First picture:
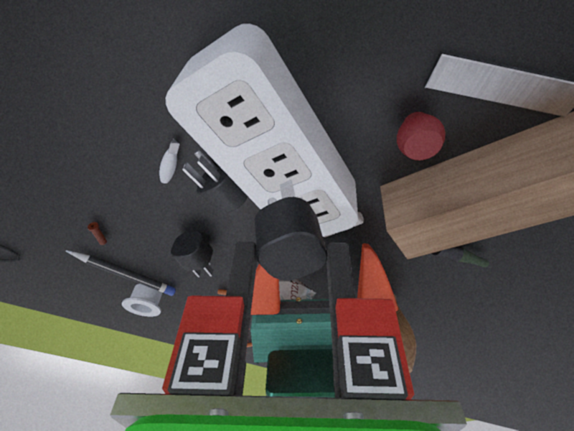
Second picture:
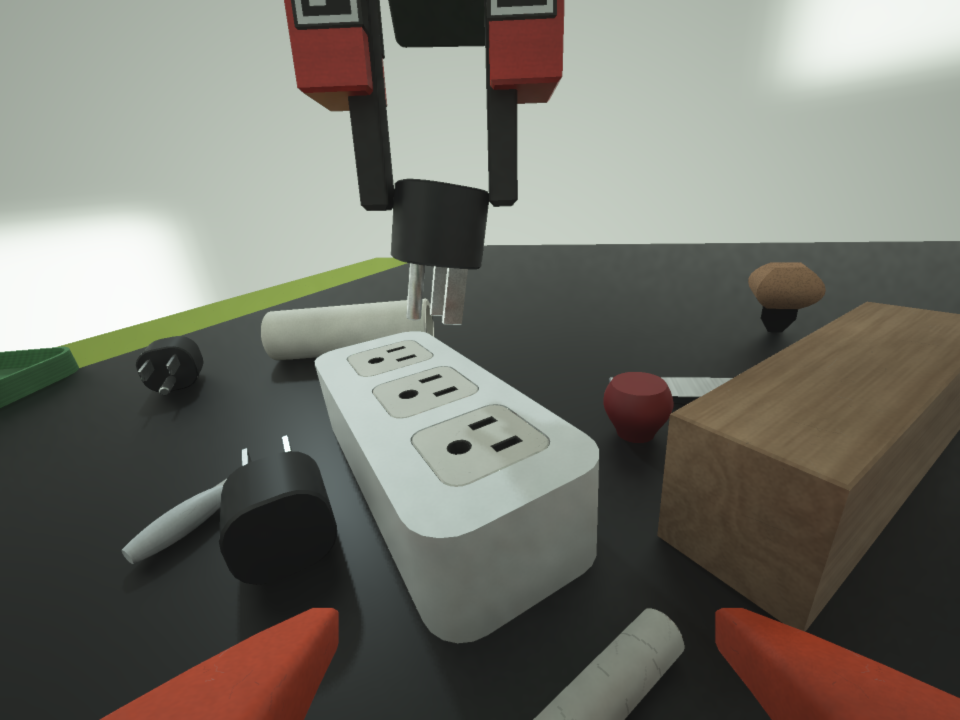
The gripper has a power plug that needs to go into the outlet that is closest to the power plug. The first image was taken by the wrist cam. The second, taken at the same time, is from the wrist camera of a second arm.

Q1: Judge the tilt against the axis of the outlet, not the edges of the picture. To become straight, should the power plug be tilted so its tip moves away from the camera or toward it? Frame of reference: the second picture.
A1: It should be tilted so its tip moves away from the camera.
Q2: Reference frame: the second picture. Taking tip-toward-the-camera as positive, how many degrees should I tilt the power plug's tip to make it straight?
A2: -4 degrees
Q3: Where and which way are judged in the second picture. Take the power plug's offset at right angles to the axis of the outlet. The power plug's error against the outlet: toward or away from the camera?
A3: Away
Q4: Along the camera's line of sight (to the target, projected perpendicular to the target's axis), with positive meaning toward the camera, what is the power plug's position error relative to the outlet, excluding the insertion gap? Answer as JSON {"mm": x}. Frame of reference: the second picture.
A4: {"mm": -2.7}
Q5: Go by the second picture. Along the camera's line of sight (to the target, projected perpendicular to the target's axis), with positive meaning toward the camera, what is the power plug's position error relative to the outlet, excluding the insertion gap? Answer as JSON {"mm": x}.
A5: {"mm": -2.7}
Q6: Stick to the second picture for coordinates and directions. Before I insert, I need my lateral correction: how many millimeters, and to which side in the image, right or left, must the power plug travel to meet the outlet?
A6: 5.7 mm, left
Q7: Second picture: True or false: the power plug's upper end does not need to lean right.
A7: true
